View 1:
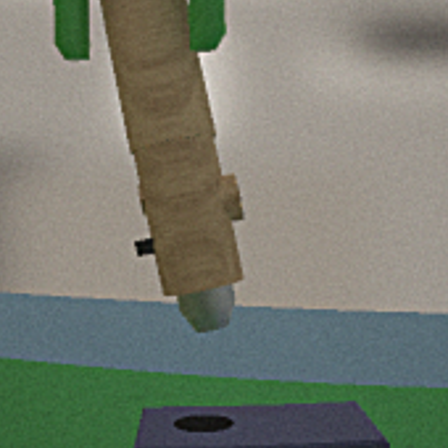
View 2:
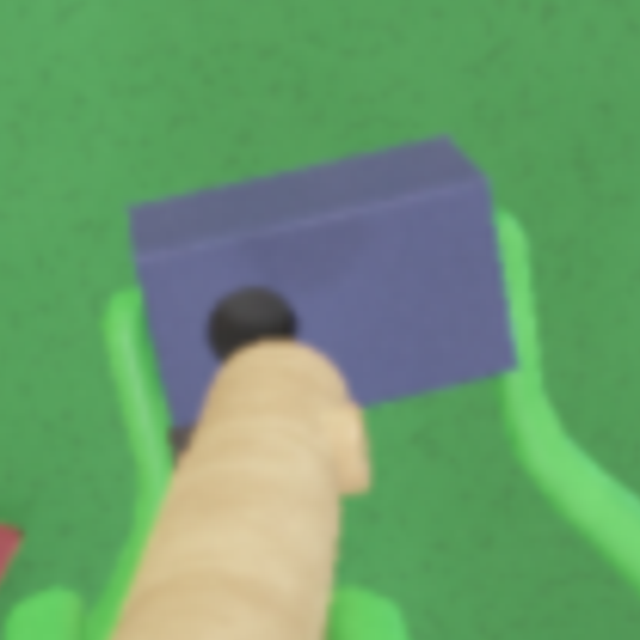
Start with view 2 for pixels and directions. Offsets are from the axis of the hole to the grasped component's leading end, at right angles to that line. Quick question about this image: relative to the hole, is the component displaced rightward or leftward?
It's displaced rightward.
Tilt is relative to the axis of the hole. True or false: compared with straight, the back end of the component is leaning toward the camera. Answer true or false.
true
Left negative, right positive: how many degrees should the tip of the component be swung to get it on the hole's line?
-10.7°
